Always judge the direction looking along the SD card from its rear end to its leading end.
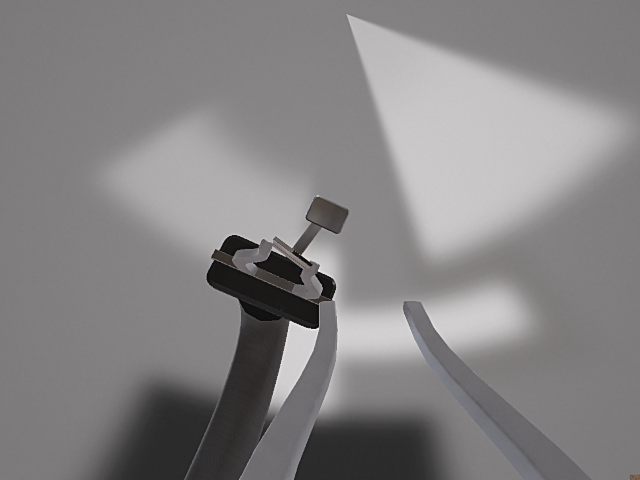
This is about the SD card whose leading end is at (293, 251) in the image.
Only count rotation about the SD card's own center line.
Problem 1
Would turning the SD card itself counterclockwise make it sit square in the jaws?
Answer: no
